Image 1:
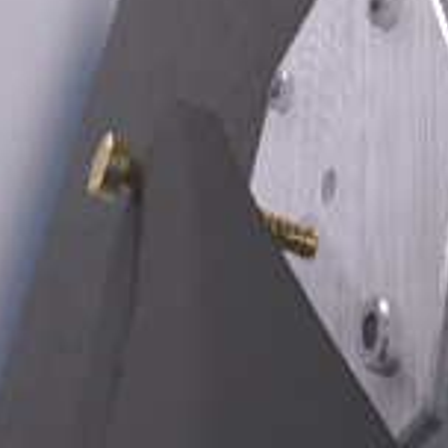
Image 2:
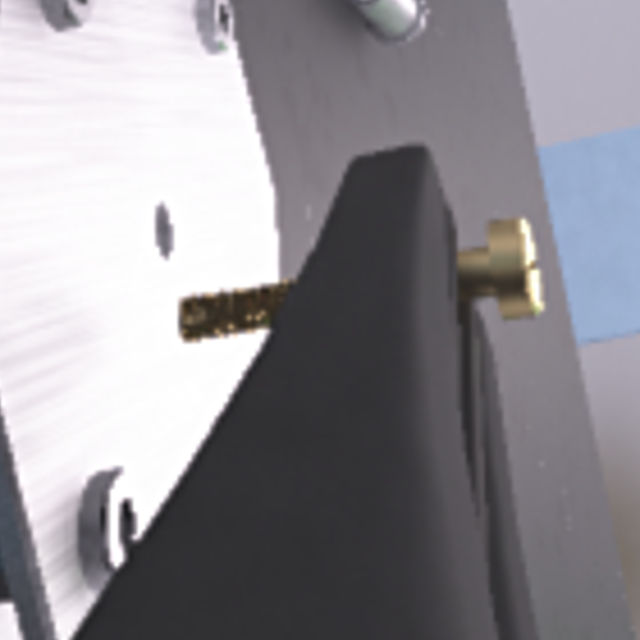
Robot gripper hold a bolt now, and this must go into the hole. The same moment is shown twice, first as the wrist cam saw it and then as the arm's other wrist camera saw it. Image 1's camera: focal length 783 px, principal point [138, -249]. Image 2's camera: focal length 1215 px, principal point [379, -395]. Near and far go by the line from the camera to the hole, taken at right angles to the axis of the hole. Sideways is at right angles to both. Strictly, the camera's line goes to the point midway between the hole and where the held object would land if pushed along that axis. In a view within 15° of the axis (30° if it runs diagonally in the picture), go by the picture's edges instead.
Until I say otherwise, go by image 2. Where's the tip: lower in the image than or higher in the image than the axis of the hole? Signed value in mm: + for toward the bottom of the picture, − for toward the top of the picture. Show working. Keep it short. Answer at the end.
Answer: Tip at [182, 319], hole at [163, 230]
Gap along the axis ≈ 3.6 mm
Pushed straight in, it lands at [131, 330]
Its miss has a component of 91.7 px toward the bottom of the picture
Scale that way ≈ 16.13 px/mm
Offset = 91.7 / 16.13 = 5.7 mm
So: 5.7
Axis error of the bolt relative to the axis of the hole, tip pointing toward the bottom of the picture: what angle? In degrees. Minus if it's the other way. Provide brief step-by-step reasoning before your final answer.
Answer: Tip at [182, 319]
20 mm back along its center line: [481, 272]
If it were straight, that would be at [477, 257]
The difference has a component of 15.9 px toward the bottom of the picture
At about 17.79 px/mm, that's 15.9 / 17.79 = 0.9 mm
Its back end leans asin(0.9 / 20) = 3° that way, so its tip points toward the top of the picture
So: -3
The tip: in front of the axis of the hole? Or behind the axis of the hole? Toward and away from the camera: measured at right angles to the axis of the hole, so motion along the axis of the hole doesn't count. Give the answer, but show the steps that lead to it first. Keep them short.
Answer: Image 2: tip at [182, 319], hole at [163, 230]
Image 1: tip at [312, 245], hole at [328, 187]
Let g be the gap along the axis, d the offset away from image 2's camera, and s the offset downward in image 2
s ≈ 5.7 mm
In image 2 it looks 0.6 mm out along the axis: 0.93 g + 0.36 d - 0.01 s = 0.6
In image 1 it looks 5.5 mm across the axis (down is positive): -0.95 d - 0.3 s = 5.5
Solving: g = 3.6 mm, d = -7.6 mm
So: In front
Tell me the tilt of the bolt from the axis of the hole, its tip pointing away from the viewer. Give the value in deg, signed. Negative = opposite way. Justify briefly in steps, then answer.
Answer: If it were straight, the bolt would be seen about 69° from end-on
It's seen about 71° from end-on
Its back end leans 71 - 69 = 2° away from the viewer, so its tip points toward the viewer
So: -2
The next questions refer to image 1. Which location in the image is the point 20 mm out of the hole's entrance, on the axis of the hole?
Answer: [161, 130]
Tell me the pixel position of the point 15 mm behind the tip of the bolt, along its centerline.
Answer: [175, 191]
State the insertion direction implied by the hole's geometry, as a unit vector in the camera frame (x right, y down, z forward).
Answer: [0.94, 0.34, 0.02]
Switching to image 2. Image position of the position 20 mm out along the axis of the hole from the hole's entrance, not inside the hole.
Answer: [425, 172]
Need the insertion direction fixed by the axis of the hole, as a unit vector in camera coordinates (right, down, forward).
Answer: [-0.96, 0.26, 0.10]
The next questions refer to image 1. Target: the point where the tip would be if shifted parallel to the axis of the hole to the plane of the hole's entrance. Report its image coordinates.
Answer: [346, 257]
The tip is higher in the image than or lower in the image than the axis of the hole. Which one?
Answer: Lower
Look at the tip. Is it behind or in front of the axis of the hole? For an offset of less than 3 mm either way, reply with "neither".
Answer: In front
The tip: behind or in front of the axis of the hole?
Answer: In front
